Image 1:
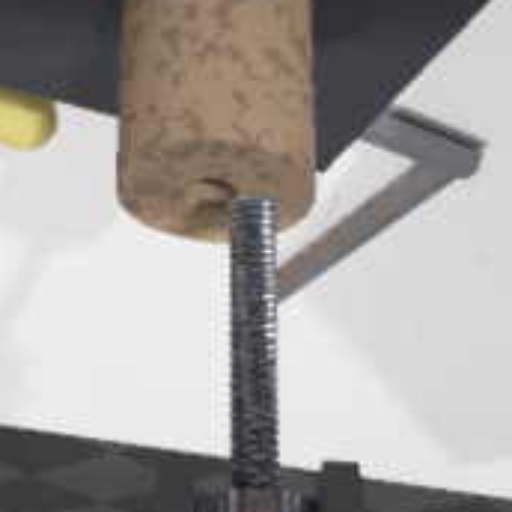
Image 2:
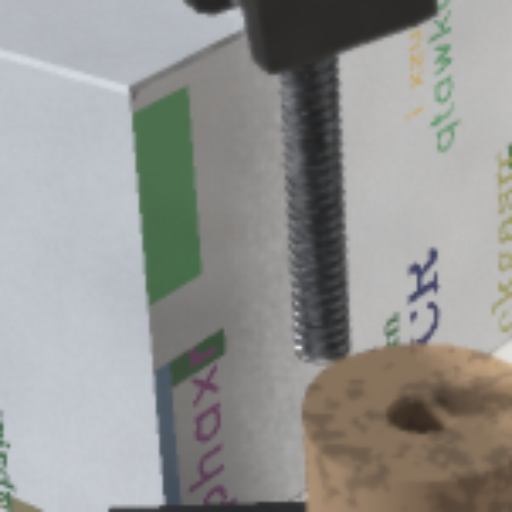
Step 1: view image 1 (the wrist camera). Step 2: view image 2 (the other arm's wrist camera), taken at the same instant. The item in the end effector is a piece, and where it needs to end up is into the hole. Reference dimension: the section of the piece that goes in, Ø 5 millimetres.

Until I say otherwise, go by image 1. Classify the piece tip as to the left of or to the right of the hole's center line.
Right

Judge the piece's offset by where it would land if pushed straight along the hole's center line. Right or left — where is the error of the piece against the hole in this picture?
Right

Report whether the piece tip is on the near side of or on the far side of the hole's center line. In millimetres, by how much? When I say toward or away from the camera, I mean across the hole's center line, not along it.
Near side, 7 mm

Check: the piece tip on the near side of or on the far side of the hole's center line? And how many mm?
Near side, 7 mm

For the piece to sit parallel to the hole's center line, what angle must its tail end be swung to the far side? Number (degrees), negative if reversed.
0
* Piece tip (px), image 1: [252, 205]
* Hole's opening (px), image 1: [209, 194]
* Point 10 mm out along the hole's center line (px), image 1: [209, 273]
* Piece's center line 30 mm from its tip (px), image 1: [255, 478]
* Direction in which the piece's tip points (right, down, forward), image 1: [0.01, -0.93, 0.37]
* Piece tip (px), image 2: [323, 351]
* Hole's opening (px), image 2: [422, 413]
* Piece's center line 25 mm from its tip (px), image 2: [309, 83]
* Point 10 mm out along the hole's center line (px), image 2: [419, 311]
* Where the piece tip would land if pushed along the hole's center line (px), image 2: [326, 410]
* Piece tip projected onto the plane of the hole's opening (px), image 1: [252, 158]

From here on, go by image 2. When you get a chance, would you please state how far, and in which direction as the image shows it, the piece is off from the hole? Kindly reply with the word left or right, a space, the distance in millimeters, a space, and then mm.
left 8 mm

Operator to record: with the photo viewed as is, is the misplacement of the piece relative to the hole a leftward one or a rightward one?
Leftward
